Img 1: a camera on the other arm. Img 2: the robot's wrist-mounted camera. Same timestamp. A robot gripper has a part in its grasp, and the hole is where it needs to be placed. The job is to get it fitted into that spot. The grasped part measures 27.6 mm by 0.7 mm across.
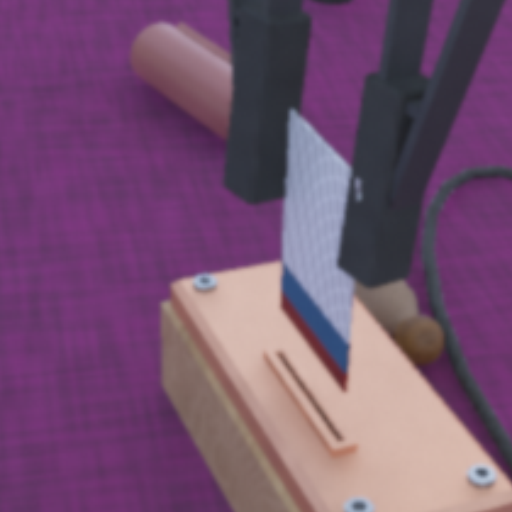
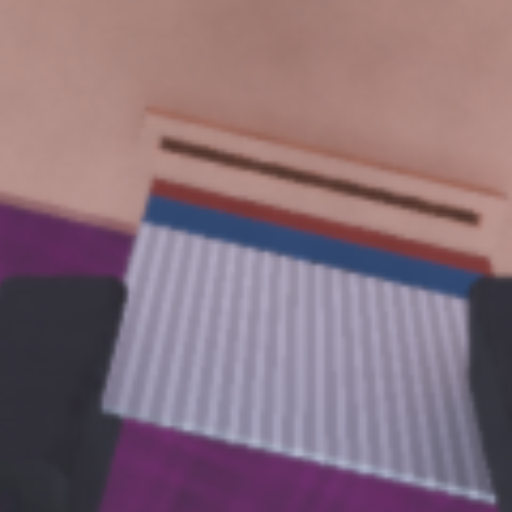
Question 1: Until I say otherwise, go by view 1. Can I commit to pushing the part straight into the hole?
Yes. It's lined up and straight, so push it straight in.
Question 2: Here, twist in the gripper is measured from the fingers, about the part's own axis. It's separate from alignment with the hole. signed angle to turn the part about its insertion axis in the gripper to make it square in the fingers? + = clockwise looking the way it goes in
-14°
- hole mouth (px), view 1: (308, 393)
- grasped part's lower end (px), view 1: (312, 347)
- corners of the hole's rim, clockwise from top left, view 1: (275, 352), (281, 350), (344, 439), (338, 440)
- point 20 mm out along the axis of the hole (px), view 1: (313, 299)
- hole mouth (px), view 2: (320, 183)
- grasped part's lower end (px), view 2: (321, 221)
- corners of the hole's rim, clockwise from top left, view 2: (162, 138), (480, 215), (476, 227), (159, 150)
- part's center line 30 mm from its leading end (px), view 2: (323, 387)
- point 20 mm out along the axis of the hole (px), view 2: (321, 270)
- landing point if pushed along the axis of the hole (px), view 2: (320, 181)
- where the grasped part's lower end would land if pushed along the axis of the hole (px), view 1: (309, 393)
